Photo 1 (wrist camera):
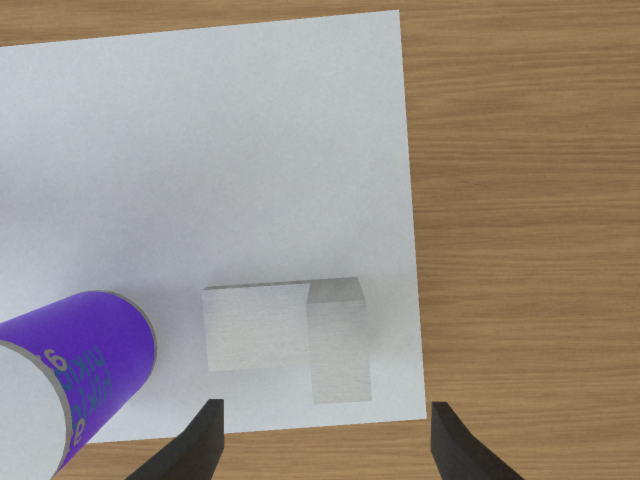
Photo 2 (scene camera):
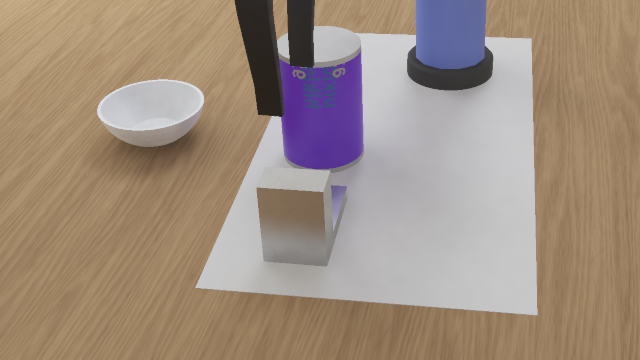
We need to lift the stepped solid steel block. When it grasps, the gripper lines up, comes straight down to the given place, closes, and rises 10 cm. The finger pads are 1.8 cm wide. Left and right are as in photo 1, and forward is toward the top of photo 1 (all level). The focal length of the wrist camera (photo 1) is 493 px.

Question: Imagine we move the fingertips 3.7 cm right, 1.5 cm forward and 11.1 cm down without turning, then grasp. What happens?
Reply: A finger hits the stepped solid steel block on the way in.

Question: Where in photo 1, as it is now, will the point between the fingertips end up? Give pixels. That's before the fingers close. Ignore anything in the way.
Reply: (392, 308)

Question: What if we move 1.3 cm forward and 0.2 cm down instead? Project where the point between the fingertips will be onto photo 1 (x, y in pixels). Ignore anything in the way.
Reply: (327, 384)

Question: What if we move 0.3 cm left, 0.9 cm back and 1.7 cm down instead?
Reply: (320, 426)
